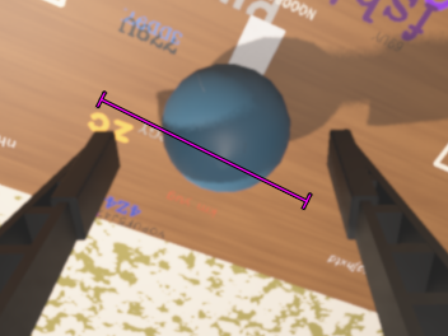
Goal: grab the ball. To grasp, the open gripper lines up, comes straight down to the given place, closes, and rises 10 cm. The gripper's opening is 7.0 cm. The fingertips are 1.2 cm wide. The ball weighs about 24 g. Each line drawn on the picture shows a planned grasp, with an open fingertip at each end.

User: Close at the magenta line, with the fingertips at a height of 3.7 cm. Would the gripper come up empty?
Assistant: Yes
